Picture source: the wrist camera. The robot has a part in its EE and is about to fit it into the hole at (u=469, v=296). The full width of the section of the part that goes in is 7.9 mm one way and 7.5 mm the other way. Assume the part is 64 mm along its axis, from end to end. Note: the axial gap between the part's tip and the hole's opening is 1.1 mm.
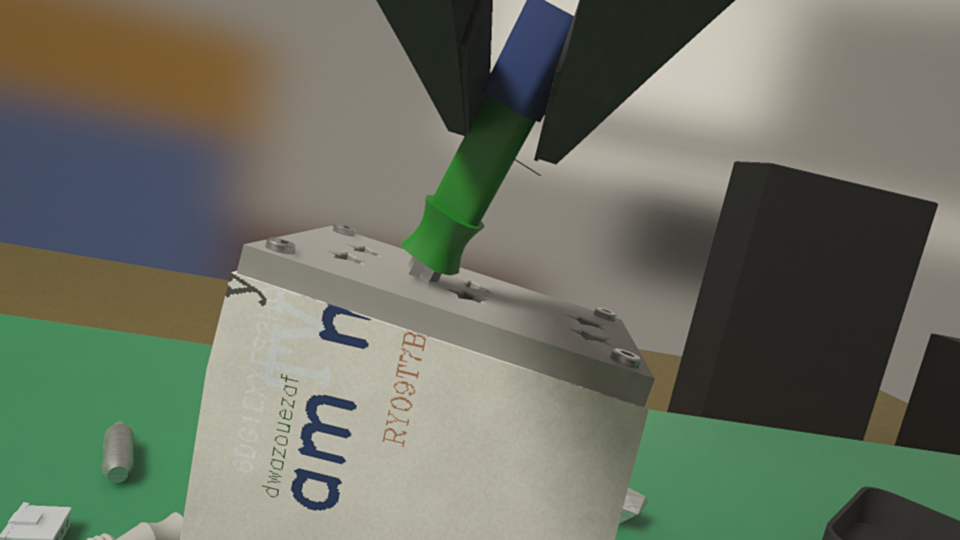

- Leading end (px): (421, 275)
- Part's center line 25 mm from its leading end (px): (471, 181)
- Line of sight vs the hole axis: 79°
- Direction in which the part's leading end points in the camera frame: [-0.47, 0.83, 0.31]
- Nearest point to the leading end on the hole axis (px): (470, 291)
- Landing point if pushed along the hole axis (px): (419, 280)
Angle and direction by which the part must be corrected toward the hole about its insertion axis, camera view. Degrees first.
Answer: 18° counterclockwise
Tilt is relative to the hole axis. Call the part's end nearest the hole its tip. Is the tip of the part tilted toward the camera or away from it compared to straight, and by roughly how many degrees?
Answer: Away from the camera, 10°
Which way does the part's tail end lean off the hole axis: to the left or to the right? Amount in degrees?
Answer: Right, 11°
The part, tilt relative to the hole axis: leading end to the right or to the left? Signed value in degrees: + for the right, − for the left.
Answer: -11
